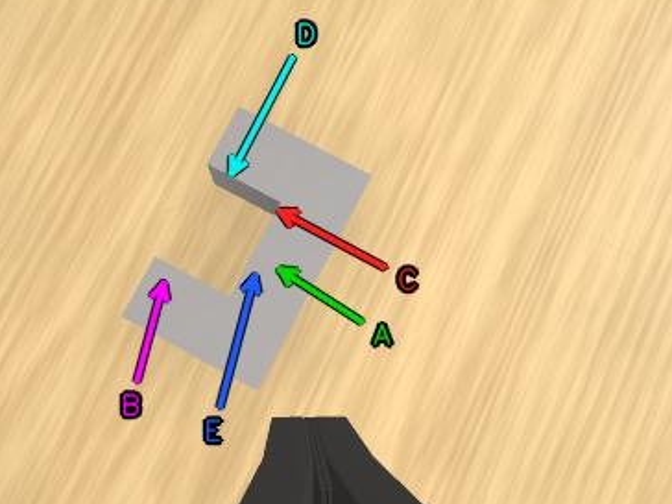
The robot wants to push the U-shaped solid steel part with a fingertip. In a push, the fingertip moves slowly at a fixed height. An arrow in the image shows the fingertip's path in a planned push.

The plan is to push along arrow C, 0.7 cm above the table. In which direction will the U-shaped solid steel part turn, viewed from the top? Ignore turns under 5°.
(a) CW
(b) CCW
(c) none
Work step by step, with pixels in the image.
The push goes from [384, 267] to [280, 211].
In the image, it goes mostly left.
The center of mass is at [258, 255].
The push's line passes above the center of mass.
Pushing left, above the center of mass, turns it counterclockwise.
Answer: b
